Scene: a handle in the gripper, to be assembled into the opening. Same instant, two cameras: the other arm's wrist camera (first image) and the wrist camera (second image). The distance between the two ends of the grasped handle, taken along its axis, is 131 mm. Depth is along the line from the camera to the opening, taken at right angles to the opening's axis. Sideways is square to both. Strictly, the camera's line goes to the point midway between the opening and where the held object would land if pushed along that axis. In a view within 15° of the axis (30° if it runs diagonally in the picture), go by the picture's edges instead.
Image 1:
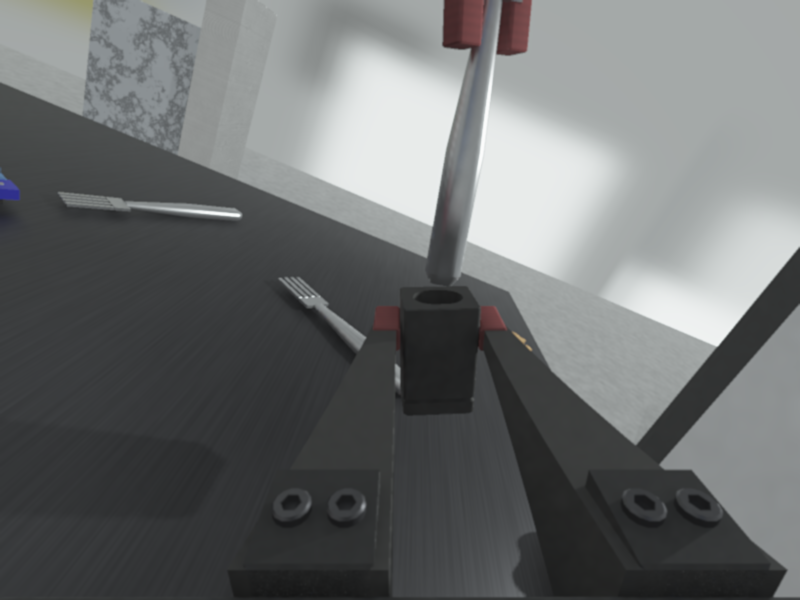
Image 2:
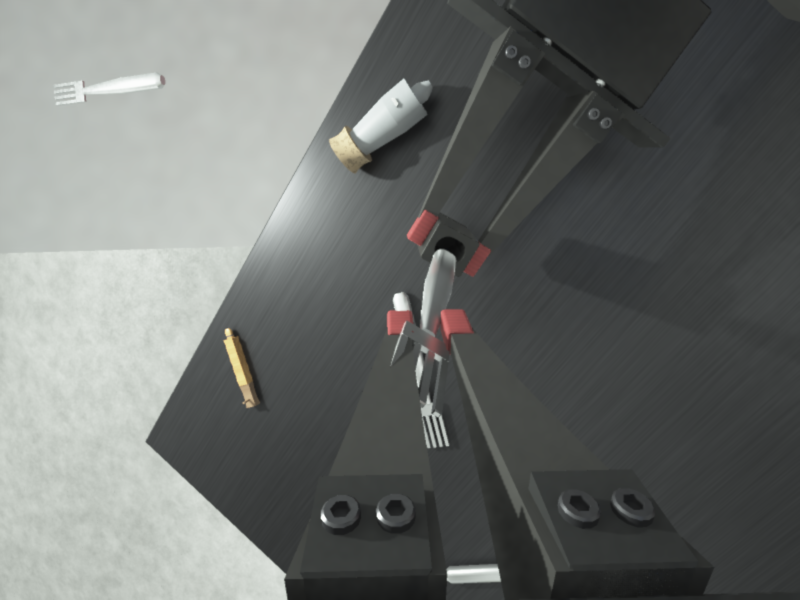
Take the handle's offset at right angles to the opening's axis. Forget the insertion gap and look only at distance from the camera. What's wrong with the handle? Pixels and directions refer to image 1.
Too far from the camera.
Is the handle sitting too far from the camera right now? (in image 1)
Yes
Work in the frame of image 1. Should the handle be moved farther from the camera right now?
No
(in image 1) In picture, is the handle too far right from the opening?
Yes
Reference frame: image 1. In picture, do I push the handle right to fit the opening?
No
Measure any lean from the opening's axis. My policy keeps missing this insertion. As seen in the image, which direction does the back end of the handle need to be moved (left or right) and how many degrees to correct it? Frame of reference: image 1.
Left, 8.2 degrees
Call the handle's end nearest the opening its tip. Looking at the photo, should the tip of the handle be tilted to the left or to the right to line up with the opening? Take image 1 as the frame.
To the right.
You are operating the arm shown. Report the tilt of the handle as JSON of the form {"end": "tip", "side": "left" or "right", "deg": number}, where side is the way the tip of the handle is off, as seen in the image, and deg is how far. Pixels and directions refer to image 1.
{"end": "tip", "side": "left", "deg": 8.2}
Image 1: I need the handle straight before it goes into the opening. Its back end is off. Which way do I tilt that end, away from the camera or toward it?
Toward the camera.
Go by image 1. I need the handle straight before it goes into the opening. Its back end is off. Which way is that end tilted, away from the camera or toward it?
Away from the camera.
